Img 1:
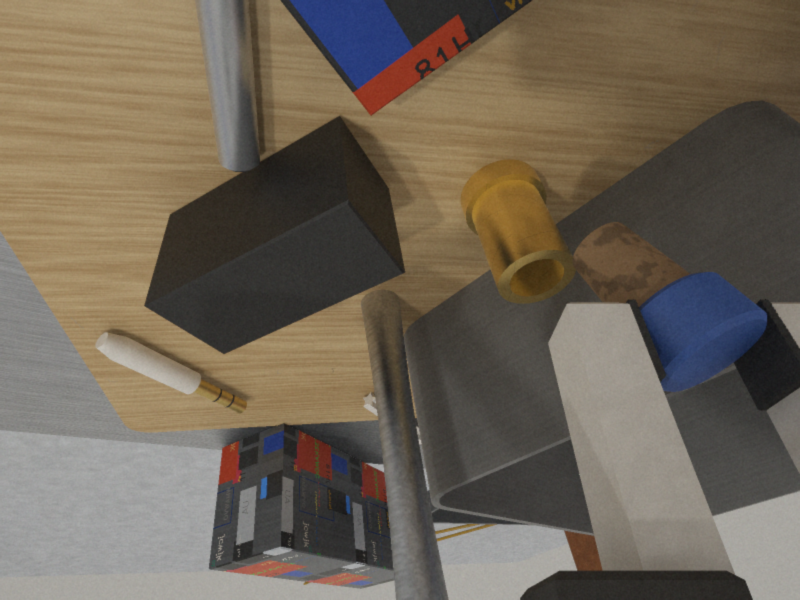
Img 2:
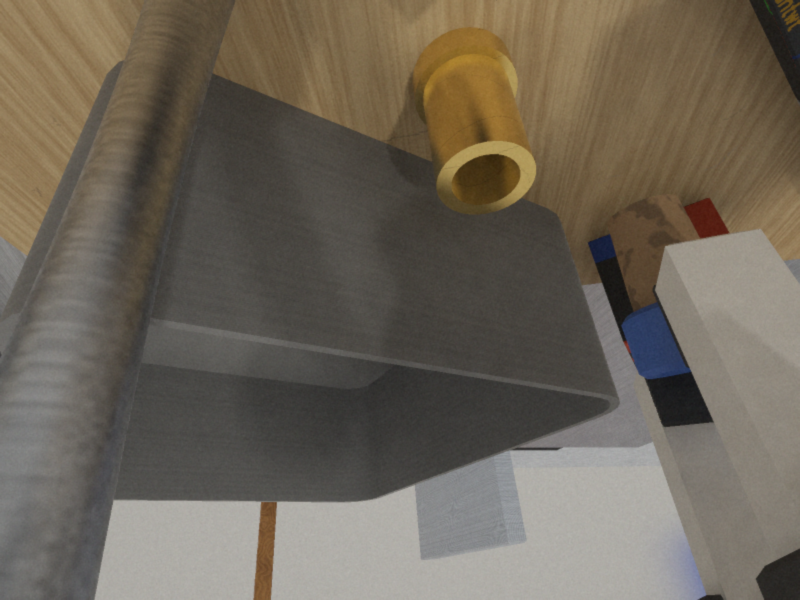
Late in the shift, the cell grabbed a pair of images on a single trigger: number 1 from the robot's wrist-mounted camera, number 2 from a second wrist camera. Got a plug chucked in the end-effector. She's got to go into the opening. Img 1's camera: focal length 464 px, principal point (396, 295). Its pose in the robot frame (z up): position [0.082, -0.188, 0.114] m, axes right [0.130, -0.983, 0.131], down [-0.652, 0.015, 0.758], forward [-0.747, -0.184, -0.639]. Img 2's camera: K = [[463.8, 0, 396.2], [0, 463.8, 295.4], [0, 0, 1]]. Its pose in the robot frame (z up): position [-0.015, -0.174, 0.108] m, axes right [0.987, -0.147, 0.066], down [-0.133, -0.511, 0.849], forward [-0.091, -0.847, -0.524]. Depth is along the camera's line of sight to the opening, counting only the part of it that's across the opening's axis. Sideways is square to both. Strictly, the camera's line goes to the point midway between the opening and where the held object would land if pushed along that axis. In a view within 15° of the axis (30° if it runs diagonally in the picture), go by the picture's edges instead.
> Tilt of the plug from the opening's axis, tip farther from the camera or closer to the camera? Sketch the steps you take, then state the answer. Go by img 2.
If it were straight, the plug would be seen about 56° from end-on
It's seen about 70° from end-on
Its rear end leans 70 - 56 = 14° farther from the camera, so its tip points closer to the camera
Answer: Closer
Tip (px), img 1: (599, 247)
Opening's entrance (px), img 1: (536, 278)
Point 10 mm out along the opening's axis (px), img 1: (549, 307)
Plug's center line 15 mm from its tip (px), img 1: (652, 298)
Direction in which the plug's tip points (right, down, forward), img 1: [-0.36, -0.68, 0.64]
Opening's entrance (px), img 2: (485, 181)
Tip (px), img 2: (641, 212)
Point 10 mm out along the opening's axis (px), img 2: (494, 216)
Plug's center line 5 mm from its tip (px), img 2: (651, 236)
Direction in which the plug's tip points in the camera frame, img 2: [-0.18, -0.93, 0.33]
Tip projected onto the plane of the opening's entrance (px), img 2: (615, 154)
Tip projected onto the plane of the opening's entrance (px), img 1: (570, 198)
